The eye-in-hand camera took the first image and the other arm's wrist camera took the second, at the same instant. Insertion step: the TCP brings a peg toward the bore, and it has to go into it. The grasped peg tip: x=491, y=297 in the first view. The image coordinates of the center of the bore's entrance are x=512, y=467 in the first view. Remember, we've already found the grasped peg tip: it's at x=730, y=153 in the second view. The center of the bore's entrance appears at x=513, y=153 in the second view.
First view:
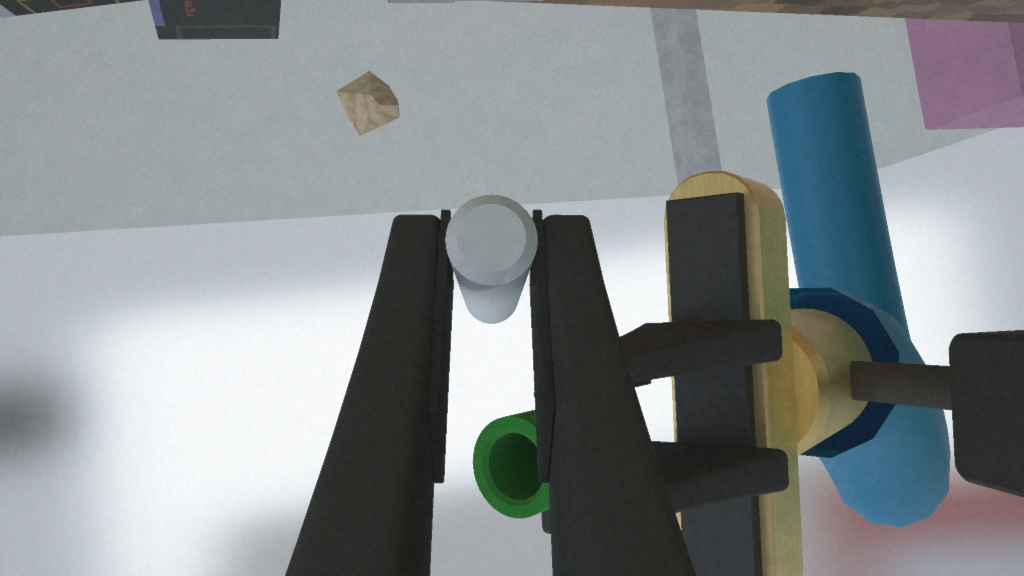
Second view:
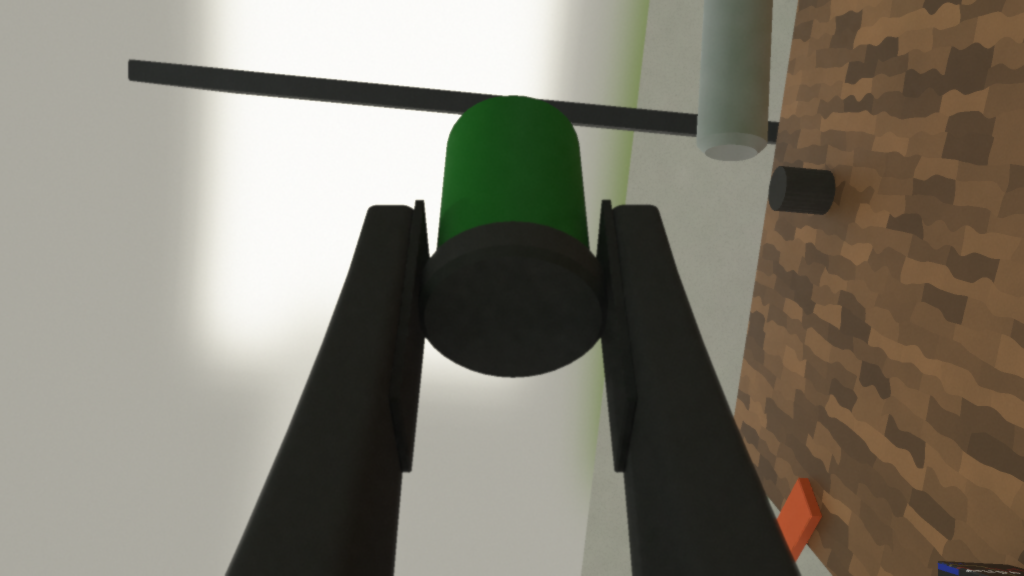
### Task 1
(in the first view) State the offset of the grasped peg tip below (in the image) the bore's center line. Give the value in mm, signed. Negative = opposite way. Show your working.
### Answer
Tip at x=491, y=297, bore at x=512, y=467
Gap along the axis ≈ 2.4 mm
Pushed straight in, it lands at x=498, y=297
Its miss has a component of 169.6 px toward the top of the picture
Scale that way ≈ 5.22 px/mm
Offset = 169.6 / 5.22 = 32.5 mm
Answer: -32.5
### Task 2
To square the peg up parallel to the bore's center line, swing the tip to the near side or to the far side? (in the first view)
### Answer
Near side
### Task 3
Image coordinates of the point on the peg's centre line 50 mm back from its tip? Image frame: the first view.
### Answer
x=491, y=259
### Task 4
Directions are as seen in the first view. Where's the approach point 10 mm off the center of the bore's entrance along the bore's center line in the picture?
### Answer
x=481, y=477
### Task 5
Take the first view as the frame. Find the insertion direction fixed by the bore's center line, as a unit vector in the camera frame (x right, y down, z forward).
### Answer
[0.57, -0.01, 0.82]
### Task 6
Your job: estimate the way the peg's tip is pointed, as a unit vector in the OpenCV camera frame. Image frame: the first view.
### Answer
[-0.03, 0.11, 0.99]
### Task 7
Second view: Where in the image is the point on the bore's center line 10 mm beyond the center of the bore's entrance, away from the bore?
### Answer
x=513, y=115
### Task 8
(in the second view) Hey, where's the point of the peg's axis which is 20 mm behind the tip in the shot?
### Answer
x=736, y=27
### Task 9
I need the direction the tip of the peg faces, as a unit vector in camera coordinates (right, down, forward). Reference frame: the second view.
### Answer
[-0.08, 0.99, -0.15]
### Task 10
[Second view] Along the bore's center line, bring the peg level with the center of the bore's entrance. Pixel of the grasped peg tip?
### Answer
x=734, y=162
